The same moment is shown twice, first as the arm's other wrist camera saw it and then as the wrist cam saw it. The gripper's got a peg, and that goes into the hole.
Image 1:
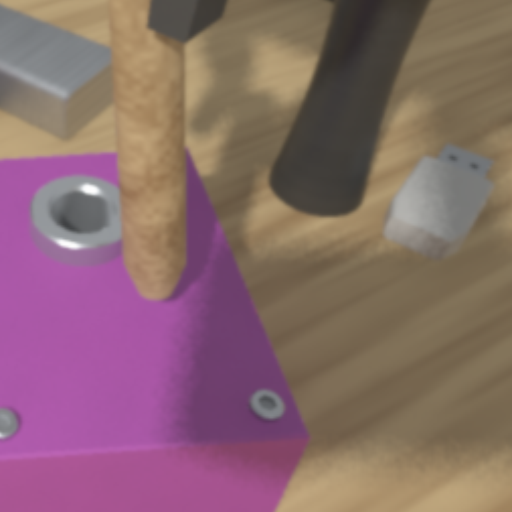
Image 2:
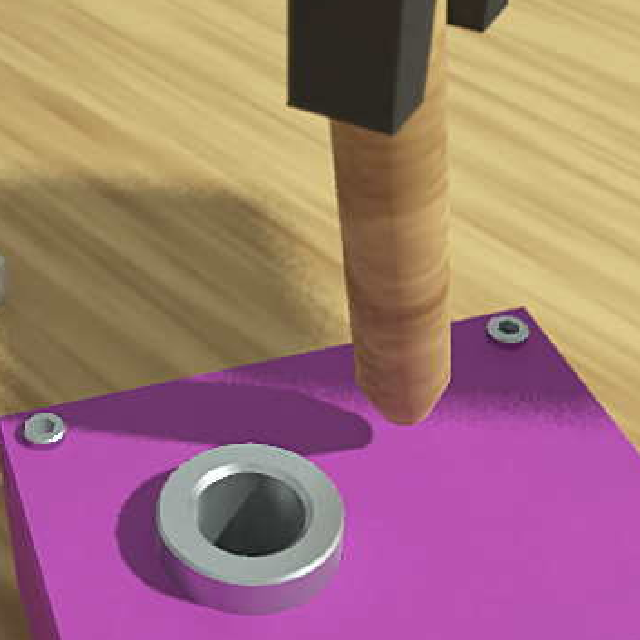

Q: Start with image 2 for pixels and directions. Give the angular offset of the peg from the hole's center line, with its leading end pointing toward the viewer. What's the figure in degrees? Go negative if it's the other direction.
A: -10
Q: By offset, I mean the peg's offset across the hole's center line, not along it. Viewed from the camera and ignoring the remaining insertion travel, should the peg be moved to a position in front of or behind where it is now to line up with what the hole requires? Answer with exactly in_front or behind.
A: in_front
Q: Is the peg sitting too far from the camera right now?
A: Yes
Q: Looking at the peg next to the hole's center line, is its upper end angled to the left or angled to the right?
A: left
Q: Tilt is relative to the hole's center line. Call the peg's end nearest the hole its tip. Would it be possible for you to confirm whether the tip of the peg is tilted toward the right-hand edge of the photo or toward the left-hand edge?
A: It is tilted toward the right-hand edge.
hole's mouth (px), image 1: (81, 208)
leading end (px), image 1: (155, 289)
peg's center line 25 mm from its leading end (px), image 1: (151, 167)
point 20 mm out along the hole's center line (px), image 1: (89, 129)
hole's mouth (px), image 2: (250, 508)
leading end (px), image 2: (404, 404)
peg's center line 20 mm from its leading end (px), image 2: (398, 292)
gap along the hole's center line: 0.0008 m
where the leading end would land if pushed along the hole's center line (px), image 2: (404, 410)
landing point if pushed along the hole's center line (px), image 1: (154, 292)
